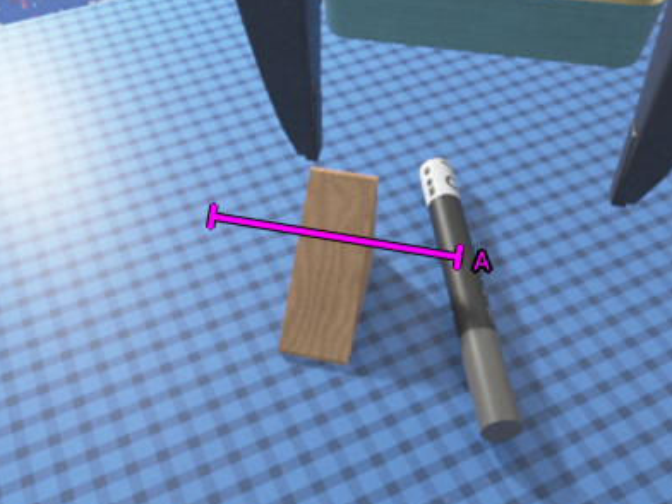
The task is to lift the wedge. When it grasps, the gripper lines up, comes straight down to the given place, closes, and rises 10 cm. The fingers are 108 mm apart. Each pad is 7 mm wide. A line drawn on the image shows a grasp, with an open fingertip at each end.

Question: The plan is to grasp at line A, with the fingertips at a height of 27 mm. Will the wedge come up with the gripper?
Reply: Yes.
